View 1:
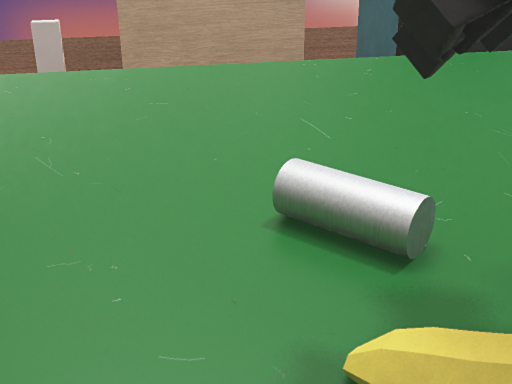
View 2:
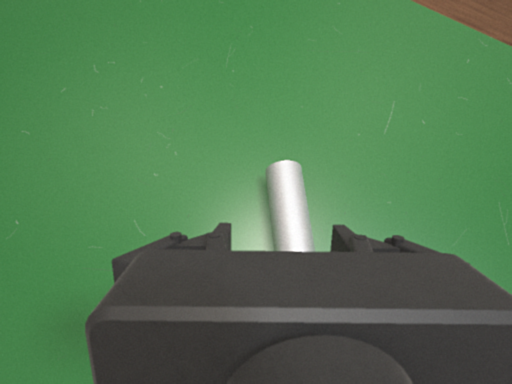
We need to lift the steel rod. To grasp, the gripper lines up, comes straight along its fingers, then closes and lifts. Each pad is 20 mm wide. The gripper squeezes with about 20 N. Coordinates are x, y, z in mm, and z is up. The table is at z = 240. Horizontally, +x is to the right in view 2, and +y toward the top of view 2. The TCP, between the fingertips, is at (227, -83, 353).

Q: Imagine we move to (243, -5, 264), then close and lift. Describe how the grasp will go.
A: It's held firmly, and lifts cleanly.

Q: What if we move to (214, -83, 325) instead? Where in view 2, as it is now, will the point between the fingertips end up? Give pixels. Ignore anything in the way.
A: (253, 256)

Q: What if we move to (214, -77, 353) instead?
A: (253, 231)
